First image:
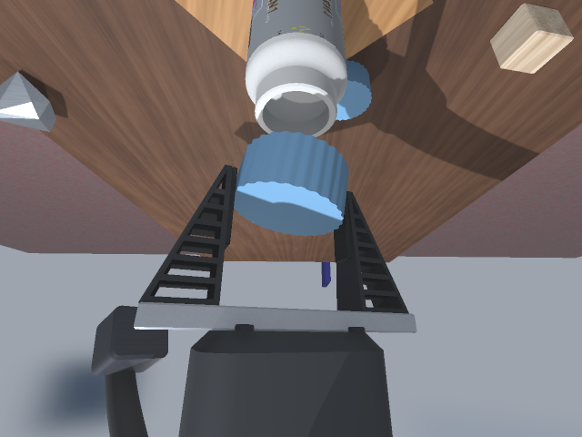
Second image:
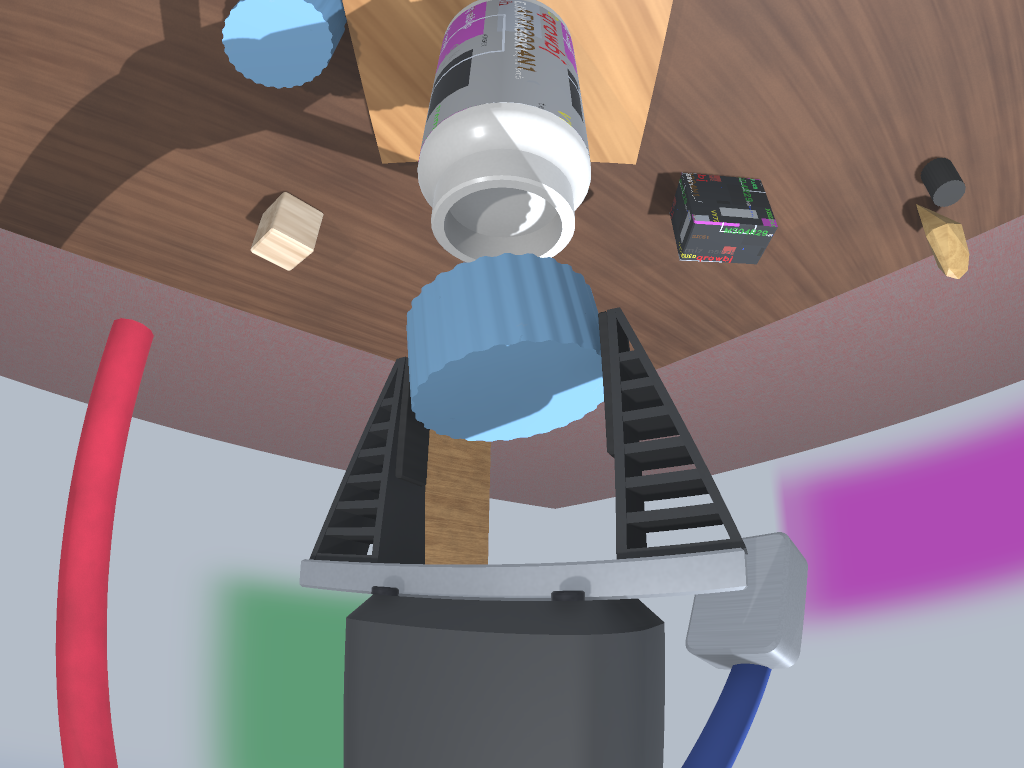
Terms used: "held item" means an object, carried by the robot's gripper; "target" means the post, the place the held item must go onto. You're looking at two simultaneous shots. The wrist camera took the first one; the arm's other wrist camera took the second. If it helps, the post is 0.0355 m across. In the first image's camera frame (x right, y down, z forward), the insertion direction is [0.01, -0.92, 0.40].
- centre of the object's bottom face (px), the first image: x=295, y=168
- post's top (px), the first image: x=295, y=117
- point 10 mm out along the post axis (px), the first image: x=295, y=135
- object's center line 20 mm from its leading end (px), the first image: x=285, y=212
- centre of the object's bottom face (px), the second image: x=500, y=318
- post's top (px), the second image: x=502, y=229
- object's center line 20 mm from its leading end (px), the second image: x=515, y=398
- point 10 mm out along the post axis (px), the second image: x=502, y=261
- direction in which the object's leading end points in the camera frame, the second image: [-0.15, -0.86, 0.48]
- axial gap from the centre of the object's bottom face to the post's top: 25.7 mm
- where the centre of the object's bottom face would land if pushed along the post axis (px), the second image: x=503, y=229
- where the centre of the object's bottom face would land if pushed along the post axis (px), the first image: x=296, y=116
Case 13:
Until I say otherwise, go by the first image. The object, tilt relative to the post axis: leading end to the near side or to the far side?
far side
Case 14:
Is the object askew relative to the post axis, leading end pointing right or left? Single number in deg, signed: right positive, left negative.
+10
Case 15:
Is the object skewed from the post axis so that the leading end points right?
yes
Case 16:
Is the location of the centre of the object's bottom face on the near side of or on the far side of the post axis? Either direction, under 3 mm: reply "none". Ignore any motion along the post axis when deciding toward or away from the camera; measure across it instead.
none
